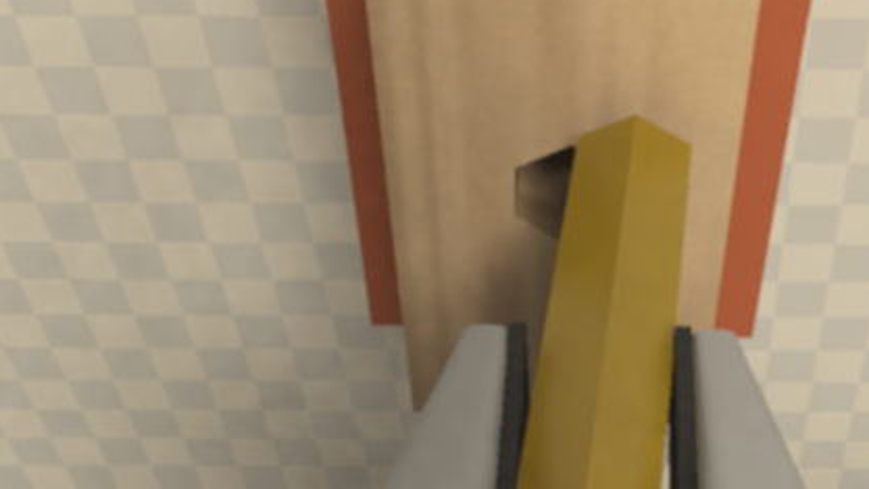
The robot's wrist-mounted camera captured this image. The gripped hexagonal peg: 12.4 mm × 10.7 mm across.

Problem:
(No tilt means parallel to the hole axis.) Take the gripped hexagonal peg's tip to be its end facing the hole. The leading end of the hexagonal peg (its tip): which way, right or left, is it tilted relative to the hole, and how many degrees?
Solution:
Right, 5°
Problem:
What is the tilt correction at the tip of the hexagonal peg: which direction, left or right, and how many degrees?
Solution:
Left, 5°
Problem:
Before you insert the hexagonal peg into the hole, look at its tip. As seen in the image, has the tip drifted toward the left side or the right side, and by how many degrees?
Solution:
The right side, 5 degrees
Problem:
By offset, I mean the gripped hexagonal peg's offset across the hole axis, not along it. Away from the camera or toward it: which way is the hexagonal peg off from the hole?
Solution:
toward
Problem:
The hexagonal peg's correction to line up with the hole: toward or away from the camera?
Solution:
Away
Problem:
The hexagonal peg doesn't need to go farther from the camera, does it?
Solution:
Yes, it does.
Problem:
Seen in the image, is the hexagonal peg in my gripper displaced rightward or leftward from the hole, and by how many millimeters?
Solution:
Rightward, 6.2 mm
